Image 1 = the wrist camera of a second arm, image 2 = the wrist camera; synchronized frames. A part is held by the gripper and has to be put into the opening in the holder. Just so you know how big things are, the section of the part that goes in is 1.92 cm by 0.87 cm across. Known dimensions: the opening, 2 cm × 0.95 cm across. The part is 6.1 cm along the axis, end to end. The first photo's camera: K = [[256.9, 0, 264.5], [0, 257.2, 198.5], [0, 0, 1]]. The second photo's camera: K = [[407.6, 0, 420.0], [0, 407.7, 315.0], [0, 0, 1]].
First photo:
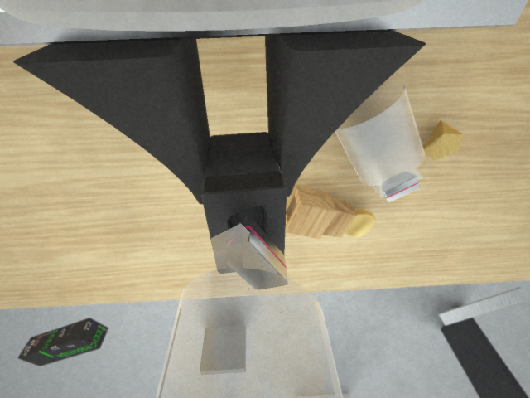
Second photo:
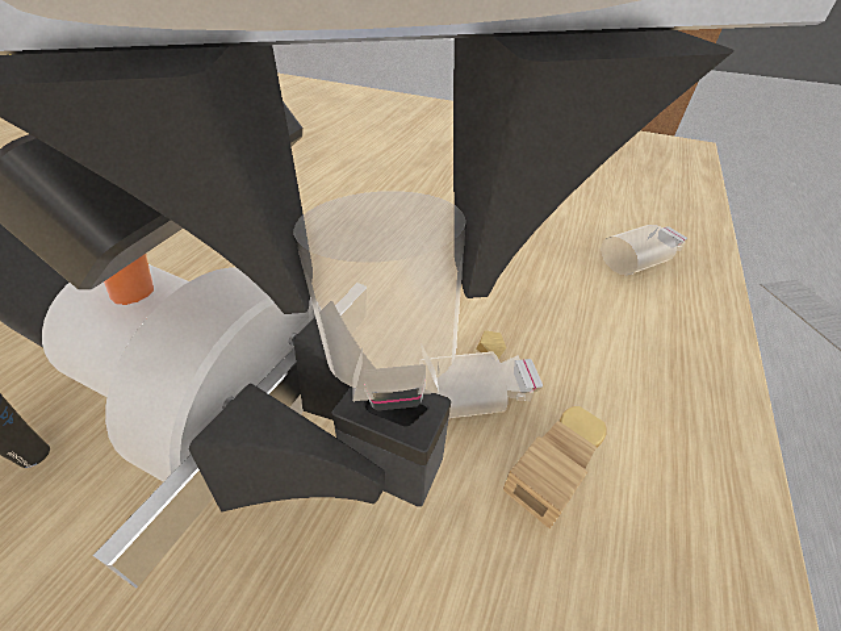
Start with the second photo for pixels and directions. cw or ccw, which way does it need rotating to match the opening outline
cw
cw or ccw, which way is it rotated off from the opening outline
ccw
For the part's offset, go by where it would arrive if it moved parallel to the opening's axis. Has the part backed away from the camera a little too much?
Yes
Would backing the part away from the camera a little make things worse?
Yes
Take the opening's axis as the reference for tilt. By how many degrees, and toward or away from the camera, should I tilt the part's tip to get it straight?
3.3 degrees, toward the camera.
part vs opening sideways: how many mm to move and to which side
1 mm, left
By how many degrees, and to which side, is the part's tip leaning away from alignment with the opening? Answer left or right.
3.0 degrees, right
